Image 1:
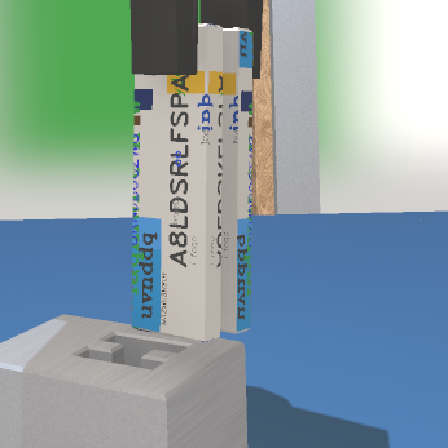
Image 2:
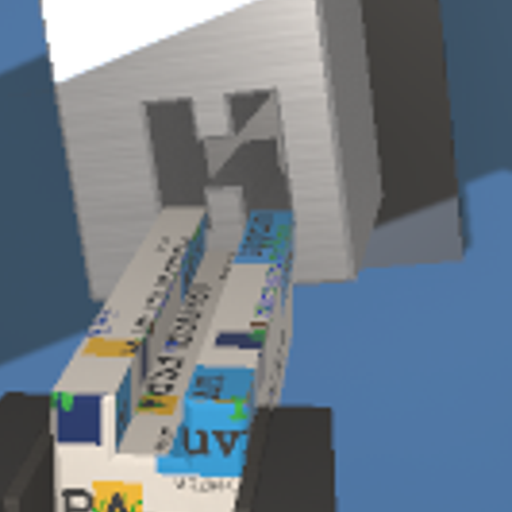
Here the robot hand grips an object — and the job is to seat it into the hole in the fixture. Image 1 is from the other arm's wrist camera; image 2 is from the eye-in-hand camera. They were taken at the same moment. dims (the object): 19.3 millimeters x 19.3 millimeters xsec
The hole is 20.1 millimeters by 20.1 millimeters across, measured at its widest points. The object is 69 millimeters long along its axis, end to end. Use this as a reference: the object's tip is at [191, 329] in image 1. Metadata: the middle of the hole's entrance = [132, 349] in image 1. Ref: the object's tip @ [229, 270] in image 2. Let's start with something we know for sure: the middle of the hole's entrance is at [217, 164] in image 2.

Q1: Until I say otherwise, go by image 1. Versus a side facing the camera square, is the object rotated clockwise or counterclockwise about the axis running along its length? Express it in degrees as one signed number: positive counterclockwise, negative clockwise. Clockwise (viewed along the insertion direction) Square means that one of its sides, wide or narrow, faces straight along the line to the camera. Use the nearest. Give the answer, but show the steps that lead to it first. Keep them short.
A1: Across its leading end, its midline runs from [158, 323] to [225, 336]
Square to the camera, that would run from [151, 327] to [231, 332]
So it's rolled about 33° clockwise
Final answer: -33
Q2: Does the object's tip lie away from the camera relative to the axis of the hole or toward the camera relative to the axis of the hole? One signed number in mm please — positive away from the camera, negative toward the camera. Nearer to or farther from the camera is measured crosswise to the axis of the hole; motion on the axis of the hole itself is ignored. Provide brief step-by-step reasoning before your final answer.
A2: Image 1: leading end at [191, 329], hole at [132, 349]
Image 2: leading end at [229, 270], hole at [217, 164]
Let g be the gap along the axis, d the offset away from image 1's camera, and s the offset to the right in image 1
s ≈ 13.7 mm
In image 1 it looks 4.3 mm out along the axis: 0.95 g + 0.3 d - 0.01 s = 4.3
In image 2 it looks 10.9 mm out along the axis: 0.31 g - 0.91 d + 0.26 s = 10.9
Solving: g = 6.5 mm, d = -5.8 mm
Final answer: -5.8
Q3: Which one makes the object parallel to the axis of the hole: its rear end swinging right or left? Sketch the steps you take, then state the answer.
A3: Leading end at [191, 329]
50 mm back along its center line: [193, 111]
If it were straight, that would be at [184, 111]
The difference has a component of 9.0 px right
At about 4.45 px/mm, that's 9.0 / 4.45 = 2.0 mm
Its rear end leans asin(2.0 / 50) = 2° that way, so its leading end points left
Final answer: Left
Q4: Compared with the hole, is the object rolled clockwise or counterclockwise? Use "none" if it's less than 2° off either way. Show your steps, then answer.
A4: Across its leading end, its midline runs from [158, 323] to [225, 336]
Matched to the hole, that would run from [155, 324] to [228, 335]
So it's rolled about 9° clockwise
Final answer: Clockwise
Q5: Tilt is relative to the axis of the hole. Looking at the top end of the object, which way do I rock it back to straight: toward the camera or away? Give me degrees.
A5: Toward the camera, 4°
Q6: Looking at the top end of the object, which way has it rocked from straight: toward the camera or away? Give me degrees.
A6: Away from the camera, 4°
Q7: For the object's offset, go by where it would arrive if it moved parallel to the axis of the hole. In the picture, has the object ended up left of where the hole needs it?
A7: No
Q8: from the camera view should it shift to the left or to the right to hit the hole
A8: to the left
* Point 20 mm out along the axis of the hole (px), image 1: [129, 265]
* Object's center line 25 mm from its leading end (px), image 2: [207, 330]
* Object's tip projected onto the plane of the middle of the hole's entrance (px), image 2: [237, 257]
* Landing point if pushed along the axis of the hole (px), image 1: [191, 358]
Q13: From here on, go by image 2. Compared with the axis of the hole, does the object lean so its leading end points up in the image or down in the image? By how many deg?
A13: 0°
